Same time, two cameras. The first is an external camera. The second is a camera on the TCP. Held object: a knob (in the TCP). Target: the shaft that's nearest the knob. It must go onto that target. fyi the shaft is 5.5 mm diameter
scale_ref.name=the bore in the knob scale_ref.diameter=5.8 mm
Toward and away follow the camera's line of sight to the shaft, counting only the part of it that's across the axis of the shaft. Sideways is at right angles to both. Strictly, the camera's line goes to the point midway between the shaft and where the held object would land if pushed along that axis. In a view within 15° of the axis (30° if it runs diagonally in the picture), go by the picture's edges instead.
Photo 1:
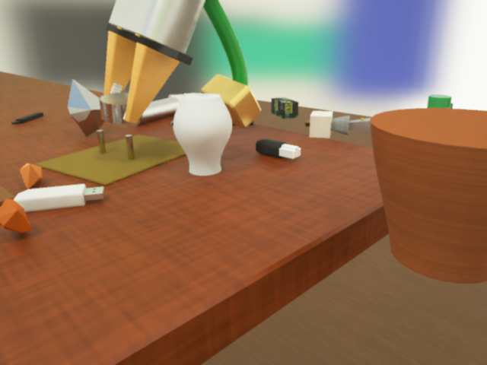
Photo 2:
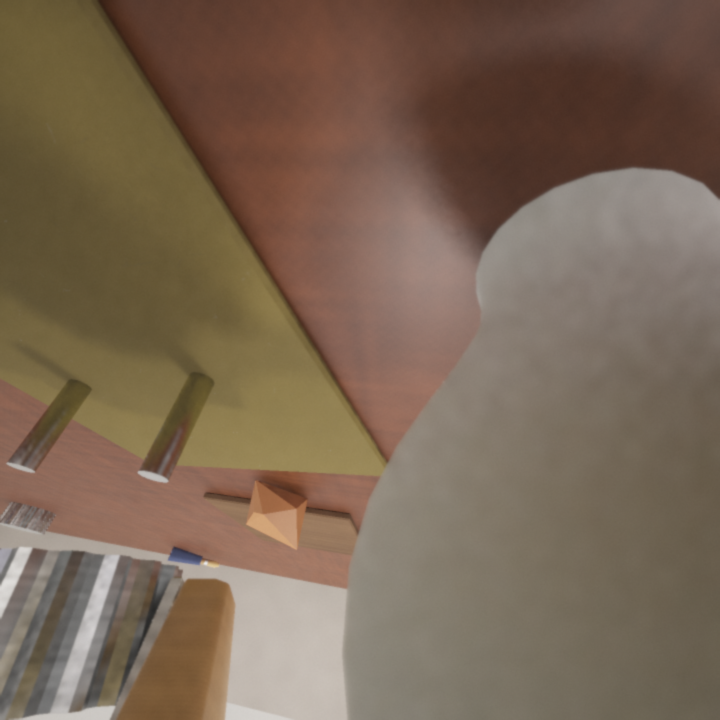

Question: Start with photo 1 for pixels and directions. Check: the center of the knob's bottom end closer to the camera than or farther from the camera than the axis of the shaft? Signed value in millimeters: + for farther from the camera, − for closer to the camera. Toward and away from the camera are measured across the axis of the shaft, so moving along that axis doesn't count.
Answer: 6.2
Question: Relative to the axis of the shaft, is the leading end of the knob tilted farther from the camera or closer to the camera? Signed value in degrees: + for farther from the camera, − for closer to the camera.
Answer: 9
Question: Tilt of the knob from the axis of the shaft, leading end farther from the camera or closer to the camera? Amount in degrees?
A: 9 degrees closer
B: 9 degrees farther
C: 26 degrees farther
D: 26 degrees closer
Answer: B
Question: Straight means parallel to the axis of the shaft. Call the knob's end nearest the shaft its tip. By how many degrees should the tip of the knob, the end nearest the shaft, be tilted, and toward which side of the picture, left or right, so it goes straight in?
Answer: 3° to the right
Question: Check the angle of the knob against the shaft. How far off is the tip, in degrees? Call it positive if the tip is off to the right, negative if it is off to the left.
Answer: -3°
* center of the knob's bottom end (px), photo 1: (122, 116)
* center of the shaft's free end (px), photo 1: (128, 135)
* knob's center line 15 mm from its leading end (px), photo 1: (120, 99)
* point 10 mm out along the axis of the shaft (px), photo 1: (127, 124)
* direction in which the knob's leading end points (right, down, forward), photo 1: [-0.08, 0.87, 0.49]
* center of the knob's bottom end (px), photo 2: (68, 565)
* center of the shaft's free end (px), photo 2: (153, 476)
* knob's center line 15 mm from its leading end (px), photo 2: (20, 687)
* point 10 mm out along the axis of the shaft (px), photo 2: (124, 535)
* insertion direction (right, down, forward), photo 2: [0.17, -0.79, 0.58]
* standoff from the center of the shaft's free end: 15.6 mm
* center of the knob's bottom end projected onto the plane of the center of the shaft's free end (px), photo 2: (120, 472)
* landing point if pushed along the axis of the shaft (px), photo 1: (124, 134)
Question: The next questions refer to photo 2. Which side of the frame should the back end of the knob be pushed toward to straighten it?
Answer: Left
